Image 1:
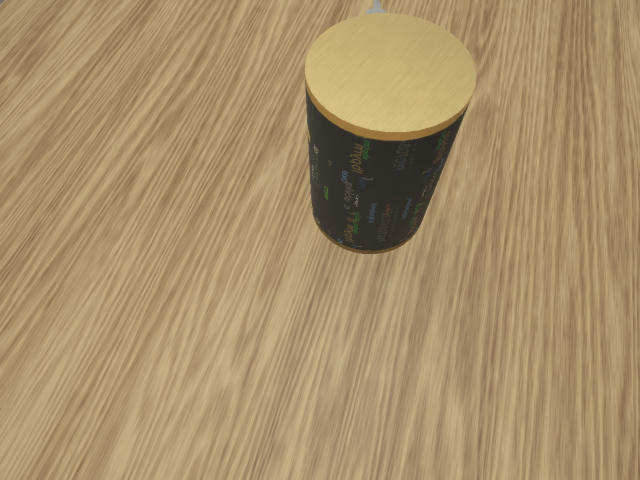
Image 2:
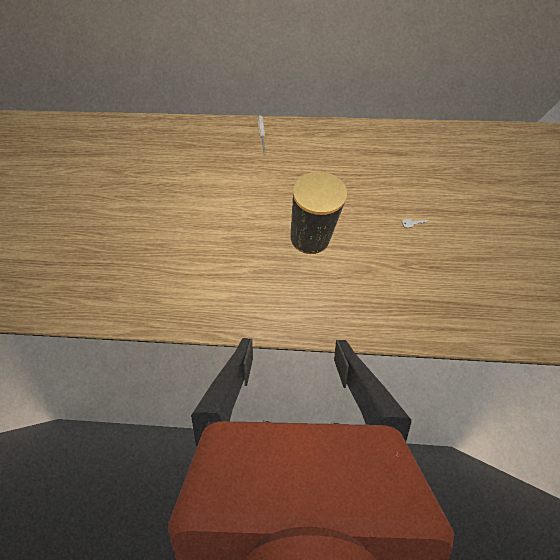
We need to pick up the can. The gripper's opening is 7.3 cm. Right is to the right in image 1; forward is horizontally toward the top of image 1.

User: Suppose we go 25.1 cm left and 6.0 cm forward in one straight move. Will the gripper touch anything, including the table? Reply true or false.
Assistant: false
